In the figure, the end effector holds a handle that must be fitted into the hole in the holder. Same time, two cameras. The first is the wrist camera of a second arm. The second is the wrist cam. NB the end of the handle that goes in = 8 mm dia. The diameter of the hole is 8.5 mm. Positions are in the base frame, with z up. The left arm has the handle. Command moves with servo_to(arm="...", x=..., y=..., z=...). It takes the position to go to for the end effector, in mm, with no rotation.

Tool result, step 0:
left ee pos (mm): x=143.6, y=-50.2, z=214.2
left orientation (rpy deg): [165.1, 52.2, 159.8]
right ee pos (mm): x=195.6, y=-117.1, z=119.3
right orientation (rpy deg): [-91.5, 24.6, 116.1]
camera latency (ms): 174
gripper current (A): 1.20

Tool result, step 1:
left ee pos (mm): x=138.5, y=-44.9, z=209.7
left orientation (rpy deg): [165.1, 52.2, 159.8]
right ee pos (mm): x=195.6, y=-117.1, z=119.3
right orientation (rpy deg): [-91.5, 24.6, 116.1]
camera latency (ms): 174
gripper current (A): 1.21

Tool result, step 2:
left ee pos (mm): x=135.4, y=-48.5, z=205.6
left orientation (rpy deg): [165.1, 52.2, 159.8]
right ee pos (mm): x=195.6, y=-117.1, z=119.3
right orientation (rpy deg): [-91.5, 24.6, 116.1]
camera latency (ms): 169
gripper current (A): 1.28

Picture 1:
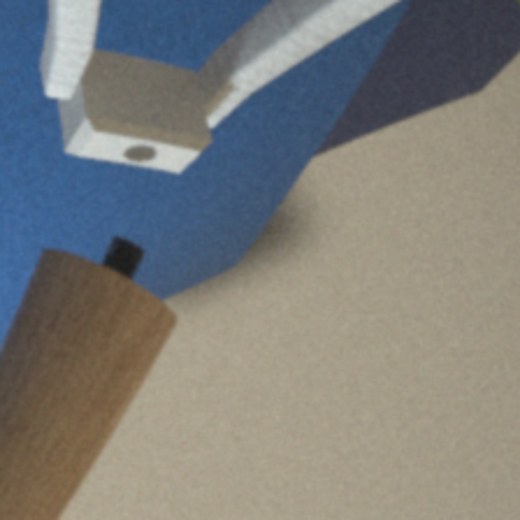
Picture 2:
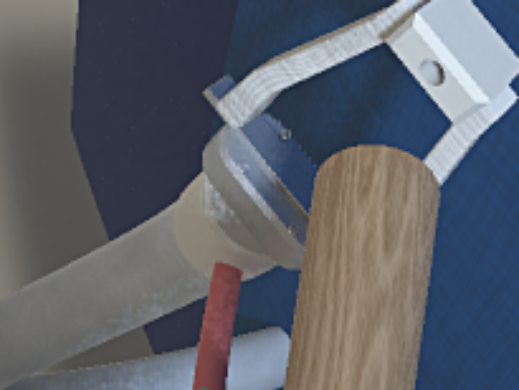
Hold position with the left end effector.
servo_to(arm="left", x=135.4, y=-48.5, z=205.6)
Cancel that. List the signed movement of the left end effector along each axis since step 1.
x=-3.1, y=-3.6, z=-4.1
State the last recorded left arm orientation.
[165.1, 52.2, 159.8]
